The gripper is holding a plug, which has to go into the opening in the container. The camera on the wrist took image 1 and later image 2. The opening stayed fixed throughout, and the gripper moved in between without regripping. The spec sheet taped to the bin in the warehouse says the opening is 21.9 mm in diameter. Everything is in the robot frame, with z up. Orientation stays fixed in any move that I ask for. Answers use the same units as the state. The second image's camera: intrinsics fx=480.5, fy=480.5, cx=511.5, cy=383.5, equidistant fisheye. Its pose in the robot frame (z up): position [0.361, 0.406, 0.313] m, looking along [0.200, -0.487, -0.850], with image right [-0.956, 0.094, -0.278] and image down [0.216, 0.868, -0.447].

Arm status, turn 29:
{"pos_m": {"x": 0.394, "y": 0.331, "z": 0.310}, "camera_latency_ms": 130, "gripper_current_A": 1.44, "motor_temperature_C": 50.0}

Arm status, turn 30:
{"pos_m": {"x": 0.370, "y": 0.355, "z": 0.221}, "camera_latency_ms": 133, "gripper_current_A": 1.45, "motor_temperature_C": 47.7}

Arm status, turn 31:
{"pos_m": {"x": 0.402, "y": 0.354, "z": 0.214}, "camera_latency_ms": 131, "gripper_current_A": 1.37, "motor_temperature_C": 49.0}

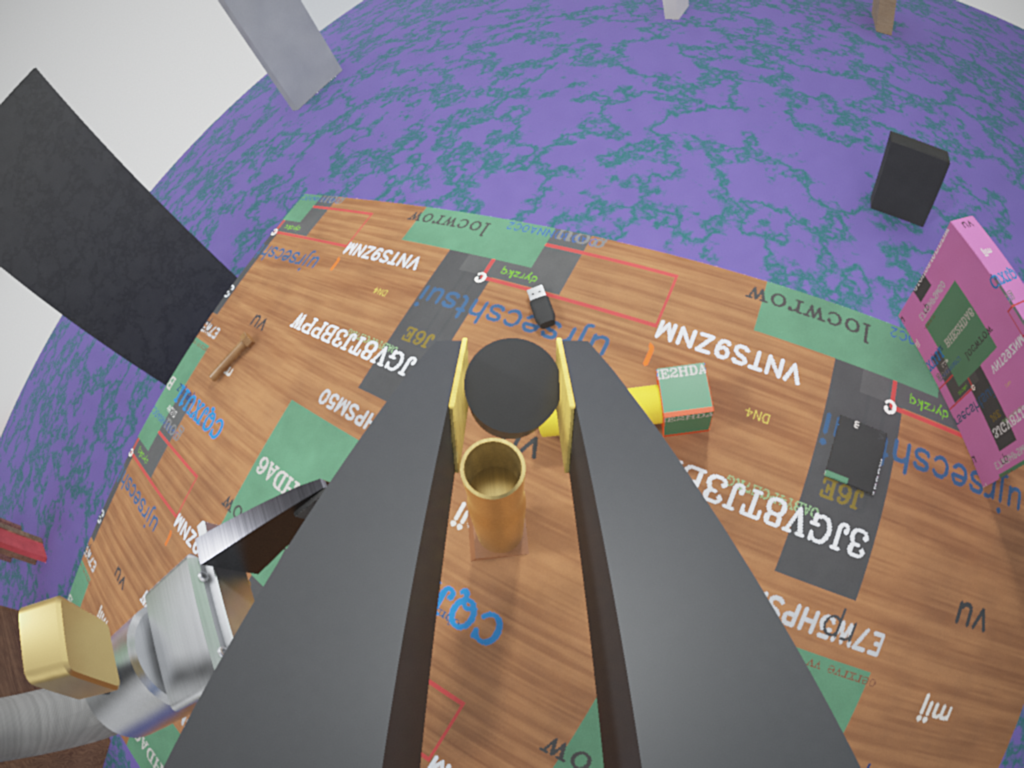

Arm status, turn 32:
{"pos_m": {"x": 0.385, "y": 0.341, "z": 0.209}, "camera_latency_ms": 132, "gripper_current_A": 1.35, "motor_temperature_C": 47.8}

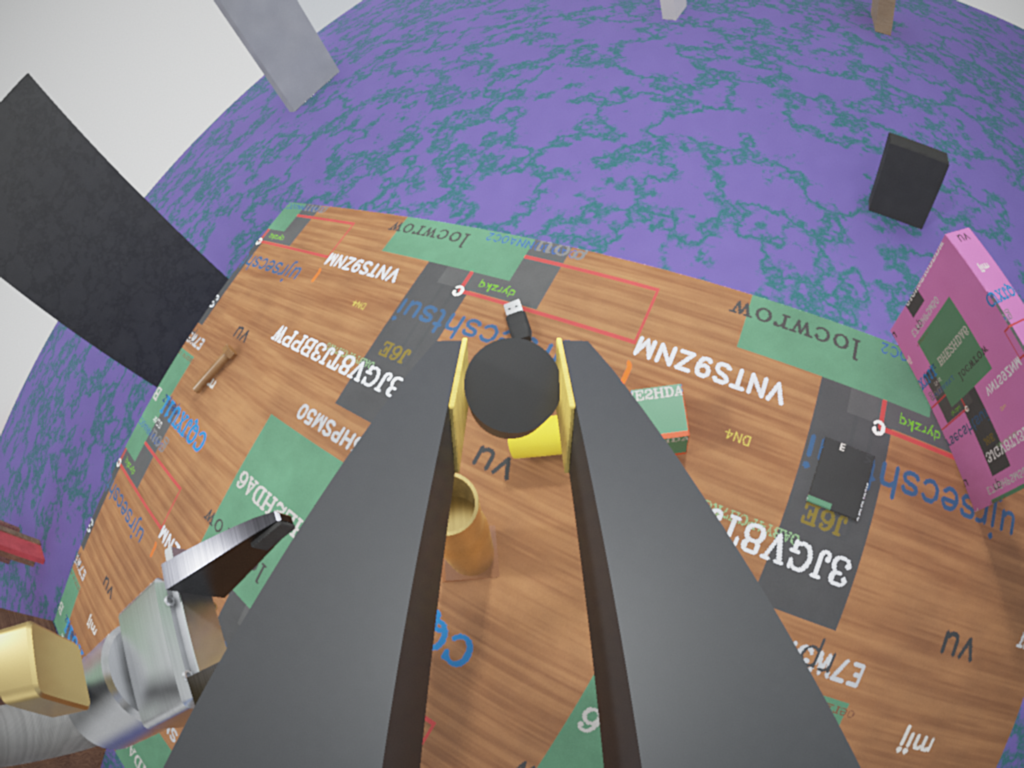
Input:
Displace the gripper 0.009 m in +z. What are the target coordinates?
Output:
{"x": 0.385, "y": 0.341, "z": 0.218}
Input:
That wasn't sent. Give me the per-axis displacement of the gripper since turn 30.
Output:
{"x": 0.015, "y": -0.014, "z": -0.012}
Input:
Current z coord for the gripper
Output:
0.209
